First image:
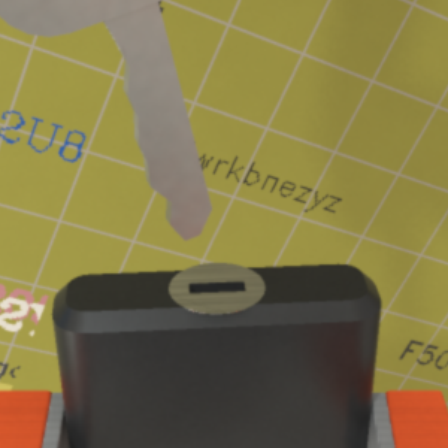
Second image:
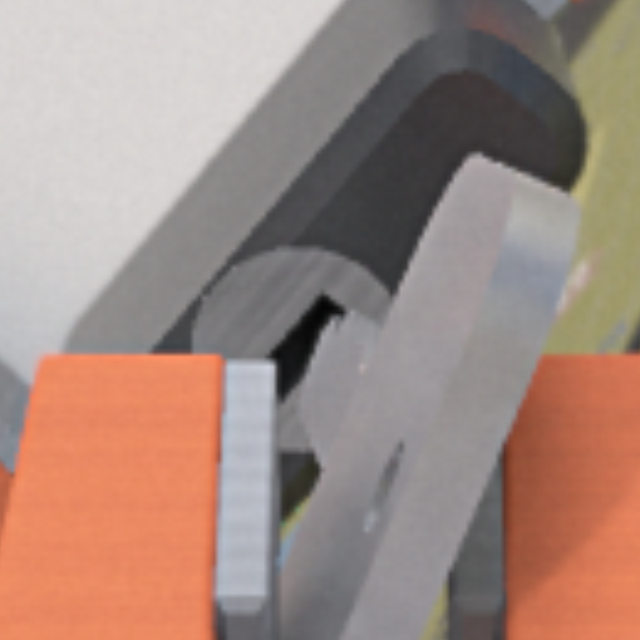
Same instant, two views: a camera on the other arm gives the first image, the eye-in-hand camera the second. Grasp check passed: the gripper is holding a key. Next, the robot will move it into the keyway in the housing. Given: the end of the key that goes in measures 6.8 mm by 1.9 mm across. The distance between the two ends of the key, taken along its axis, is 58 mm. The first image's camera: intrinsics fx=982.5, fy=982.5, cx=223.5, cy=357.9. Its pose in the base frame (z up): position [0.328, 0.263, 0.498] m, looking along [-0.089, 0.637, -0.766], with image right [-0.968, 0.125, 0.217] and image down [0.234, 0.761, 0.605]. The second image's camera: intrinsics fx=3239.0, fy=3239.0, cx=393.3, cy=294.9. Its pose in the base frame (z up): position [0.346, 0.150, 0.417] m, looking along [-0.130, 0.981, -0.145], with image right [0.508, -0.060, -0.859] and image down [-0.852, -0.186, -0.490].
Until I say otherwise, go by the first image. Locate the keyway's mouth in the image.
(217, 287)

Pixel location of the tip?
(190, 234)

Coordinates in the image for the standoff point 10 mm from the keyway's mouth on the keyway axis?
(216, 220)

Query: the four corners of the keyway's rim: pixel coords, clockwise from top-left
(188, 283), (244, 281), (245, 291), (189, 293)

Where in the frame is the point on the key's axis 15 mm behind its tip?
(161, 131)

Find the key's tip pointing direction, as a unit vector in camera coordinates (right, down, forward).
[0.21, 0.72, 0.66]

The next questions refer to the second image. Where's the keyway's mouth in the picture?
(299, 350)

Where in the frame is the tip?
(332, 352)

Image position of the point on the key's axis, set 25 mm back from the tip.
(366, 411)

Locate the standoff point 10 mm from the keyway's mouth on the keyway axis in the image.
(299, 408)

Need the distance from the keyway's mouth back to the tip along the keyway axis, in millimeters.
8

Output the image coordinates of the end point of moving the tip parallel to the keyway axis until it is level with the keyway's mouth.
(331, 306)

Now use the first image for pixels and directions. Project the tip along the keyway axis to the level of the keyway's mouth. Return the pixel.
(192, 289)

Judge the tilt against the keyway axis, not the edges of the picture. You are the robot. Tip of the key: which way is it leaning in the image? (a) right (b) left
a

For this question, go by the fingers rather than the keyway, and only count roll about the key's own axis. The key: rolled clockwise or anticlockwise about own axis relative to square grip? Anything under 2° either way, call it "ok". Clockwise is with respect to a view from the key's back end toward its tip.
Clockwise

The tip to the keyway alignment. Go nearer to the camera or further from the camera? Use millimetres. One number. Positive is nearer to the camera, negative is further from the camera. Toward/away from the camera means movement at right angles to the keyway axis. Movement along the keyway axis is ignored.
0

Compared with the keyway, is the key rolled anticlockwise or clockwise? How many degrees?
16° anticlockwise

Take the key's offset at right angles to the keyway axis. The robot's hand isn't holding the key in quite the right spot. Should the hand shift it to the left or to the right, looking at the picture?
It should shift it to the right.

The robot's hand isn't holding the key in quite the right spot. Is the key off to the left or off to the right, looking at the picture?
It's off to the left.

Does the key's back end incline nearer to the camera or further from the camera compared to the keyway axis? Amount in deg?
6° nearer

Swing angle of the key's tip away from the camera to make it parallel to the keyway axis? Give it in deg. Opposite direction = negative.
-6

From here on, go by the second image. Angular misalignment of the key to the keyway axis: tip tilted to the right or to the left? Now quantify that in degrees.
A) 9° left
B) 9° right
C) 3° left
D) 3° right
C

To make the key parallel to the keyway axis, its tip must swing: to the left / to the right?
Right
